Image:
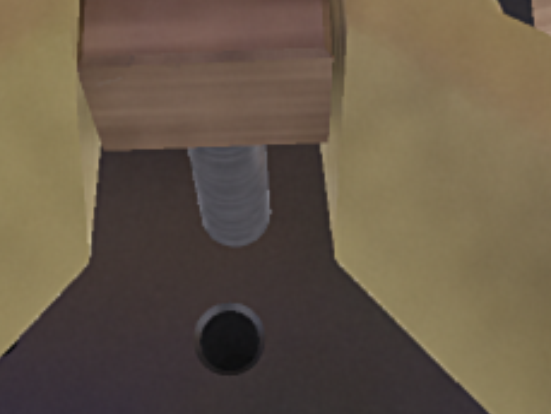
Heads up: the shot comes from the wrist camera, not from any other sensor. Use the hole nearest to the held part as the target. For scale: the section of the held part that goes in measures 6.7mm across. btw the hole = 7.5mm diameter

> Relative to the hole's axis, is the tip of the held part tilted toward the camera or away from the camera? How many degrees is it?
away, 1 degree
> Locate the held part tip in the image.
(235, 213)
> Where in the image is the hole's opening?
(229, 338)
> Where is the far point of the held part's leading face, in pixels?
(229, 181)
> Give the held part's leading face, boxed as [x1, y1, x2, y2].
[201, 180, 270, 246]
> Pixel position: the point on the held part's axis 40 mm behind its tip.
(211, 19)
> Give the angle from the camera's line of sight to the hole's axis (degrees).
15 degrees
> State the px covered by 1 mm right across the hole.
8.0
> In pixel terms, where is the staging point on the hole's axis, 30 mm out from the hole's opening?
(211, 262)
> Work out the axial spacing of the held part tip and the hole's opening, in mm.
41.8 mm
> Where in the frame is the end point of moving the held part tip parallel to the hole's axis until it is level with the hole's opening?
(254, 330)
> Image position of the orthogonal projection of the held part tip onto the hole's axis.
(203, 223)
